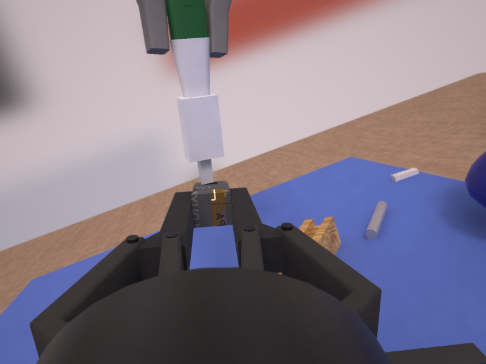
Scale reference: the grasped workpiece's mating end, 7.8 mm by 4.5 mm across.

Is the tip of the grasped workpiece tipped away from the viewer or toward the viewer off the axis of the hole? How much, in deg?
9 deg away
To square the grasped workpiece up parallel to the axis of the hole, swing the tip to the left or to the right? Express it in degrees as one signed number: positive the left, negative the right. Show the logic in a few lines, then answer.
Tip at [207, 182]
50 mm back along its center line: [196, 93]
If it were straight, that would be at [200, 92]
The difference has a component of 4.1 px to the left
At about 1.88 px/mm, that's 4.1 / 1.88 = 2.2 mm
Its tail end leans asin(2.2 / 50) = 3° that way, so its tip points to the right
Answer: 3
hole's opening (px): [210, 183]
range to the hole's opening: 19.8 cm
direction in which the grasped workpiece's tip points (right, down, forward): [0.08, 0.93, 0.35]
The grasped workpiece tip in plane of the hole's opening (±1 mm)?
yes
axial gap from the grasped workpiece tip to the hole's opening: 0.7 mm
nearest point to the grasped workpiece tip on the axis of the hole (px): [210, 182]
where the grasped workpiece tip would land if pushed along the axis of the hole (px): [207, 183]
